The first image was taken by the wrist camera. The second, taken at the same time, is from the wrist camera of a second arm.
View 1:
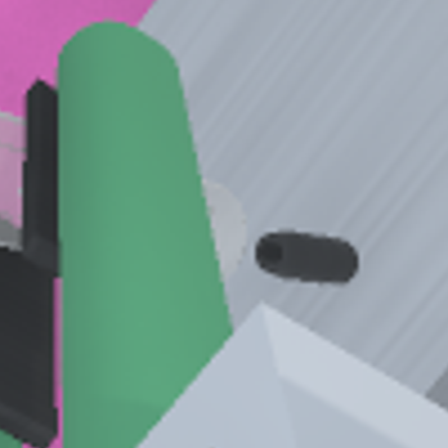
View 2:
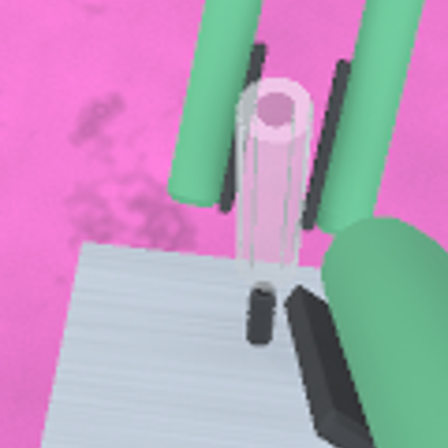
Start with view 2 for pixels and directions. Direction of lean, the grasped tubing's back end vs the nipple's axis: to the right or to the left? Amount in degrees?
left, 1 deg
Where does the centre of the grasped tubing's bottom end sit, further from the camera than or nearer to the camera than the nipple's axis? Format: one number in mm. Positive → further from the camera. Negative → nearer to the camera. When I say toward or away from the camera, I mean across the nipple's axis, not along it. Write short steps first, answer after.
View 2: leading end at [266, 263], nipple at [263, 290]
View 1: leading end at [203, 236], nipple at [271, 252]
Let g be the gap along the axis, d the offset away from view 2's camera, and s the offset to the right in view 2
s ≈ 0.2 mm
In view 2 it looks 4.5 mm out along the axis: 0.53 g + 0.85 d = 4.5
In view 1 it looks 6.3 mm out along the axis: 0.45 g - 0.76 d + 0.47 s = 6.3
Solving: g = 11.1 mm, d = -1.6 mm
So: -1.6
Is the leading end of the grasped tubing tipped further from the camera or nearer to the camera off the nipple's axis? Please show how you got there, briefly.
If it were straight, the grasped tubing would be seen about 33° from end-on
It's seen about 25° from end-on
Its back end leans 33 - 25 = 8° nearer to the camera, so its leading end points further from the camera
So: further
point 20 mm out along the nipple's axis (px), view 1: [165, 238]
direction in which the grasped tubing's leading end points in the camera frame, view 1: [0.65, 0.28, 0.70]
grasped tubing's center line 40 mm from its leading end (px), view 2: [273, 138]
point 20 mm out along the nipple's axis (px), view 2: [268, 223]
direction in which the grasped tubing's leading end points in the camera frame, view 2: [0.04, 0.34, 0.94]
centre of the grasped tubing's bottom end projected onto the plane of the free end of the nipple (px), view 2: [263, 298]
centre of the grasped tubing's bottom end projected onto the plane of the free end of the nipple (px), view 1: [259, 244]
